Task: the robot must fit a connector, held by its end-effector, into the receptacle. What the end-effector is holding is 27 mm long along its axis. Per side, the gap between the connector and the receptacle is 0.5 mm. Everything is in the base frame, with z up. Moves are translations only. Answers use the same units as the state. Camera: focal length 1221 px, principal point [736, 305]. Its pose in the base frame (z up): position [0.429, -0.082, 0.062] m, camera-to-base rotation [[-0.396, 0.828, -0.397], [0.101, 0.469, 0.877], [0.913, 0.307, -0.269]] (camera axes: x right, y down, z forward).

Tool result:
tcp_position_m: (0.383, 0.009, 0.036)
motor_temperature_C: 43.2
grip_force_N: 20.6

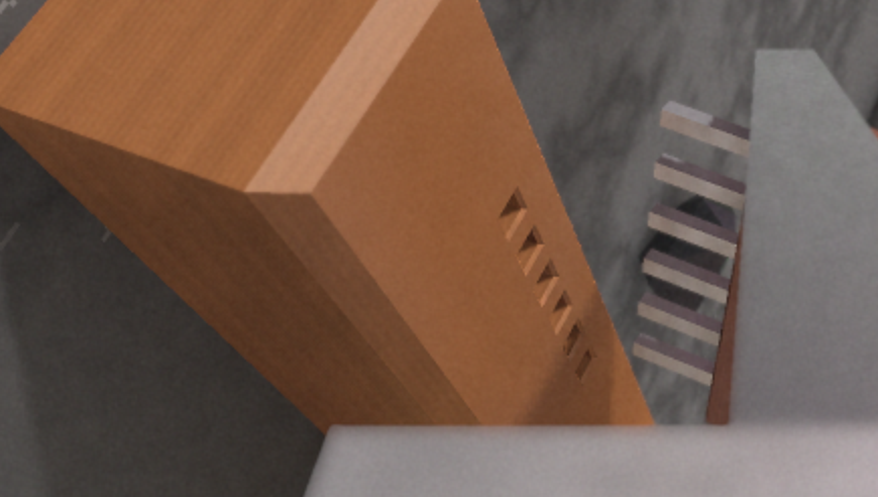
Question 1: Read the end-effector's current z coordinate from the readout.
0.036 m
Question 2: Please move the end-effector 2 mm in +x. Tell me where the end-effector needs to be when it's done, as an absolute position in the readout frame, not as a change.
(0.385, 0.009, 0.036)
